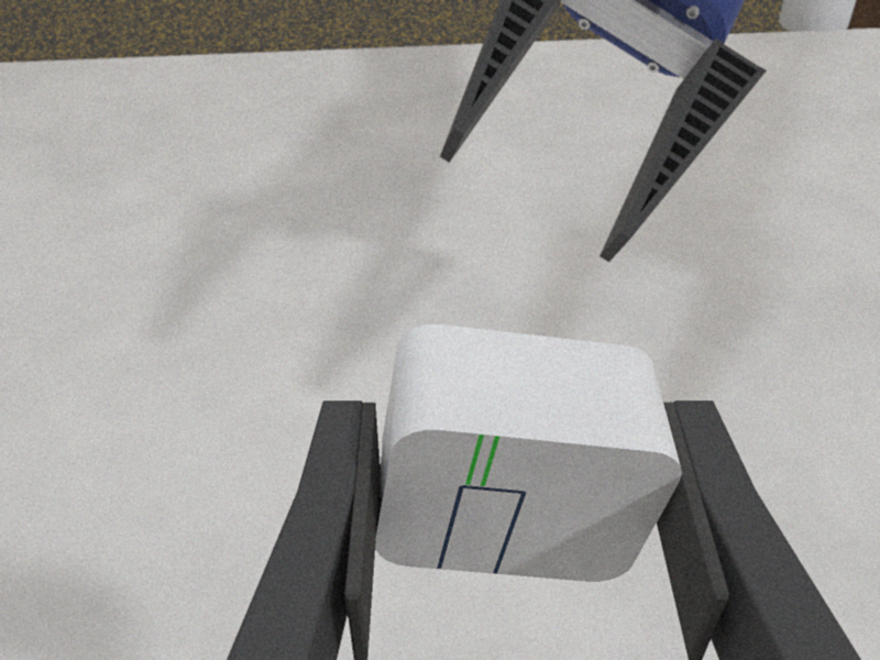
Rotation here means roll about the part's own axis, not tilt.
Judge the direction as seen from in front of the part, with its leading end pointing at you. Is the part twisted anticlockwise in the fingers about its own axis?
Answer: yes
